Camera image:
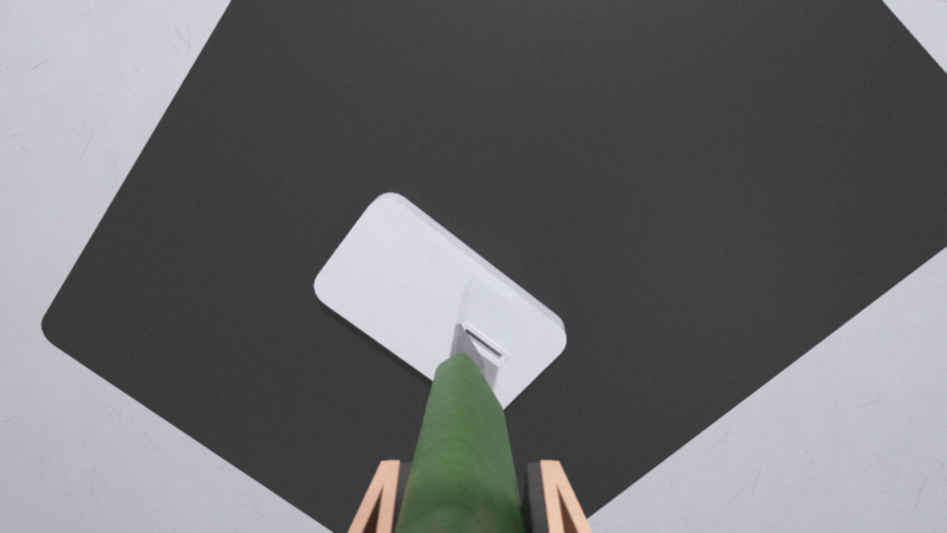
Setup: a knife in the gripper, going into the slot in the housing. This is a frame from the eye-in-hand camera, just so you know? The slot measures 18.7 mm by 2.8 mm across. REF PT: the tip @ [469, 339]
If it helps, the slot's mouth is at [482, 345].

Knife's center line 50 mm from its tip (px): [469, 372]
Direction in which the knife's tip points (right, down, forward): [0.00, -0.05, 1.00]
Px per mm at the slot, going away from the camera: 2.2
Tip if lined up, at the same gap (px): [482, 348]
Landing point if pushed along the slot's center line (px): [470, 336]
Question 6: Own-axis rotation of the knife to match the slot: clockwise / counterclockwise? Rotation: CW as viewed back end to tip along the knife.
Counterclockwise
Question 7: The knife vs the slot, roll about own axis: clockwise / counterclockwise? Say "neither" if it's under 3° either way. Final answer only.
Clockwise
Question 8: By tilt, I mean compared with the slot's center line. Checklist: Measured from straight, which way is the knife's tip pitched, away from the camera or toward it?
The tip is pitched 18° away from the camera.
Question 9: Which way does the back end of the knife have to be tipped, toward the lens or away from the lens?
Away from the lens
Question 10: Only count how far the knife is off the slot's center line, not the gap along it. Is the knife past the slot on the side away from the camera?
No
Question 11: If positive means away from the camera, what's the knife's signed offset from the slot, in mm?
-3.4 mm
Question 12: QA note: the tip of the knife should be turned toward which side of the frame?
Right
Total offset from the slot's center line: 0.65 cm
